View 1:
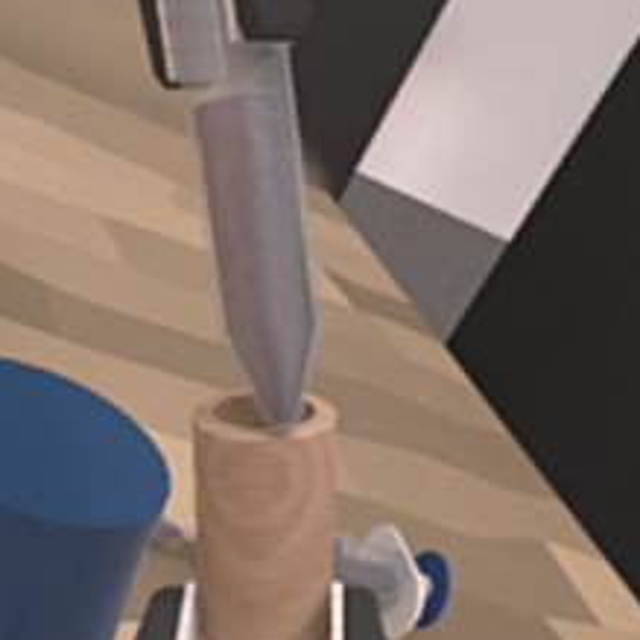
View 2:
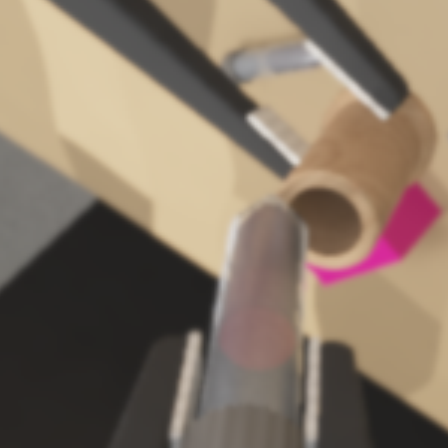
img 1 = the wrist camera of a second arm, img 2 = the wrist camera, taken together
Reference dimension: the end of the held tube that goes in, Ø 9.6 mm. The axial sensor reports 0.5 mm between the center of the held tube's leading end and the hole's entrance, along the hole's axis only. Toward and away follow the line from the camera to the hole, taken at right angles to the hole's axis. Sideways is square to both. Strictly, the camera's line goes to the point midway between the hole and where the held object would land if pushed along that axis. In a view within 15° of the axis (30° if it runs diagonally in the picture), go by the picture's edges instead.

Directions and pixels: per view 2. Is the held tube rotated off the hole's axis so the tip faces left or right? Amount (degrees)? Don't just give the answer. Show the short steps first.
Tip at (272, 202)
30 mm back along its center line: (257, 343)
If it were straight, that would be at (177, 330)
The difference has a component of 72.9 px right
At about 9.4 px/mm, that's 72.9 / 9.4 = 7.8 mm
Its tail end leans asin(7.8 / 30) = 15° that way, so its tip points left
Answer: 15 degrees left
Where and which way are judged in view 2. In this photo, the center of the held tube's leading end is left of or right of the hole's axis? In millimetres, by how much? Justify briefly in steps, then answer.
Tip at (272, 202), hole at (324, 222)
Gap along the axis ≈ 0.5 mm
Pushed straight in, it lands at (274, 200)
Its miss has a component of 53.5 px left
Scale that way ≈ 7.73 px/mm
Offset = 53.5 / 7.73 = 6.9 mm
Answer: 6.9 mm left
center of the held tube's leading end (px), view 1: (285, 430)
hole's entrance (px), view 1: (264, 410)
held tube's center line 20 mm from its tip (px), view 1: (254, 211)
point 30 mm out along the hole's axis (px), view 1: (263, 89)
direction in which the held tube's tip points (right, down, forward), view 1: [0.13, 0.98, 0.16]
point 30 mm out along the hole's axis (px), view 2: (239, 355)
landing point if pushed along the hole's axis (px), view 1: (285, 435)
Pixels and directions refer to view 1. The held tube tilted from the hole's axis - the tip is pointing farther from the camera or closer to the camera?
closer
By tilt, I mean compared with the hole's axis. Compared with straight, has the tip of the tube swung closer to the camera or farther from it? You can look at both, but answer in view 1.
closer
